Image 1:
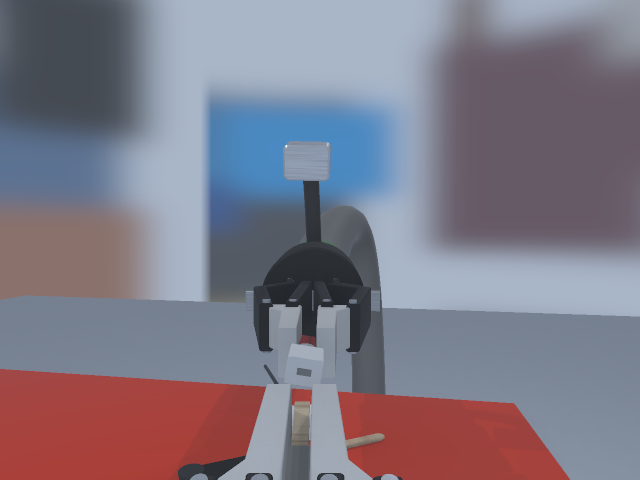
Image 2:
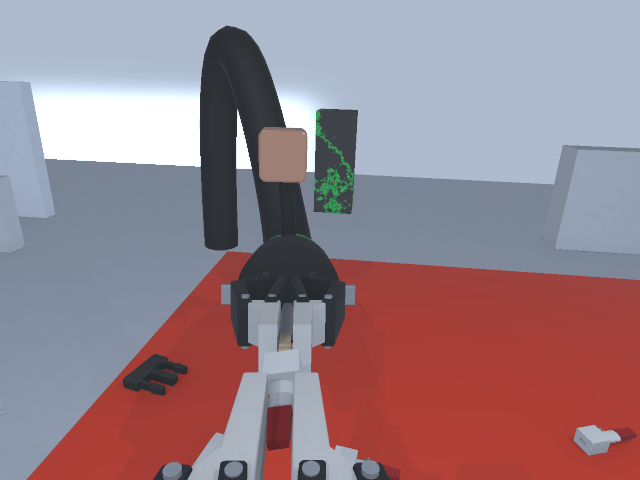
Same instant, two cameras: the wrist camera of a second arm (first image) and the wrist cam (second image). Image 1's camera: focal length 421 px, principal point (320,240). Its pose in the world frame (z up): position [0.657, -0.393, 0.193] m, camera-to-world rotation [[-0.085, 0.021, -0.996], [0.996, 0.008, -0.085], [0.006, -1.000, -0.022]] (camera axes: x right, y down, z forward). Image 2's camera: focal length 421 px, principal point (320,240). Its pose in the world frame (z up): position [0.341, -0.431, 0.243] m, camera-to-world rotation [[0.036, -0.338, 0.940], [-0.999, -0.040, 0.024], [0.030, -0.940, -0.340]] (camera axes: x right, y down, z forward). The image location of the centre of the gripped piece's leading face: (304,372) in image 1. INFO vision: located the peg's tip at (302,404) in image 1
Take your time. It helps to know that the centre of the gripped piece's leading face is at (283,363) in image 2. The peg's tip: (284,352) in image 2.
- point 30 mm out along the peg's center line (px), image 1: (305,360)
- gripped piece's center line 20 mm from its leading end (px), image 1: (306,355)
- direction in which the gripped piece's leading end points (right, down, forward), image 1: [-0.01, 0.07, -1.00]
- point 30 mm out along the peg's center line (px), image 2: (282,380)
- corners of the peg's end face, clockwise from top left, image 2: (278,349), (290,349), (290,354), (278,354)
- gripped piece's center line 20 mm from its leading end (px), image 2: (281,394)
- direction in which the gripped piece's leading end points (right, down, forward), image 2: [-0.04, -0.29, 0.95]
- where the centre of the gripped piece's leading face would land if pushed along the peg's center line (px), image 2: (284,348)
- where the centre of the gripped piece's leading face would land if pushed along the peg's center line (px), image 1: (302,400)
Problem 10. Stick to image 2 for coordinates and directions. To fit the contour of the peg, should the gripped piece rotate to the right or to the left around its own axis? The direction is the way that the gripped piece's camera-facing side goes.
right
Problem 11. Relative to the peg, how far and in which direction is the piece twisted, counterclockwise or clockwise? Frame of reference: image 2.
It's twisted 9° counterclockwise.
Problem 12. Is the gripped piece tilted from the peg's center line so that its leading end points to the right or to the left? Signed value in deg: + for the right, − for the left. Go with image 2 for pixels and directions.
0
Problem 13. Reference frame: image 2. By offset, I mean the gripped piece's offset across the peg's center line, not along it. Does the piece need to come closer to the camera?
No.
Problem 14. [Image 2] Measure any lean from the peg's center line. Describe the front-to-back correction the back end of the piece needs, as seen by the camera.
Leaning toward the camera
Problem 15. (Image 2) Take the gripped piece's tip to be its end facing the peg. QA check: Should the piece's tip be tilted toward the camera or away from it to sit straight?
The tip should be tilted 12° away from the camera.
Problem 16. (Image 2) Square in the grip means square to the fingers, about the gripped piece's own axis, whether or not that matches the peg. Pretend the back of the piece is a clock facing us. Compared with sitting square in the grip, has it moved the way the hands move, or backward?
It has moved backward, 9°.
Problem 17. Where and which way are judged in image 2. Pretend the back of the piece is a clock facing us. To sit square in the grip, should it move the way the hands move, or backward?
It should move the way the hands move, 9°.
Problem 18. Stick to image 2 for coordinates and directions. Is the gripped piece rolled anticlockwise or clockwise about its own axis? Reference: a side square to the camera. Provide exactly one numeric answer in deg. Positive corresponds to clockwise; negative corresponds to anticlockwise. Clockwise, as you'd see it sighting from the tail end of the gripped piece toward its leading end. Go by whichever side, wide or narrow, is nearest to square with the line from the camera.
-12
